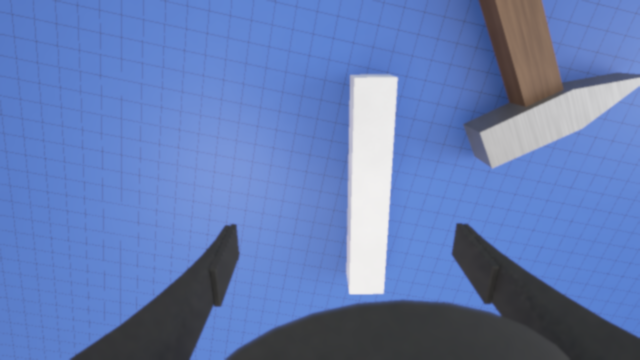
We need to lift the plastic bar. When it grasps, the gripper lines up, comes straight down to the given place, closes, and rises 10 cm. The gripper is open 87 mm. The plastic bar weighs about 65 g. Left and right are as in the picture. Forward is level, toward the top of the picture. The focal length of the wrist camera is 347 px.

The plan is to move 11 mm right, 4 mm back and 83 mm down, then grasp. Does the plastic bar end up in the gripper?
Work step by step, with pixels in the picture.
Open fingertips: (282, 178) and (419, 177)
Their height above the table: 6 mm
Way in: clear.
The fingers overlap it by 17 mm from their tips.
Width at the pads: 22 mm
Once gripped, the pads press on it head-on.
Weight: about 65 g
Center of mass: (367, 191), 7 mm horizontally from the middle of where it's gripped
The pads can hold that.
Answer: Yes

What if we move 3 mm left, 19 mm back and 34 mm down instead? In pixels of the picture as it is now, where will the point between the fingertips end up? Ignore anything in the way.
(333, 237)

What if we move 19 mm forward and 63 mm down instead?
(337, 151)

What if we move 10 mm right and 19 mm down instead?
(365, 216)

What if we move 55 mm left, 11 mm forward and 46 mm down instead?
(232, 175)

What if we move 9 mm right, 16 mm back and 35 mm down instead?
(357, 231)

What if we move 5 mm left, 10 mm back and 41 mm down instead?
(329, 217)

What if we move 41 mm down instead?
(339, 198)
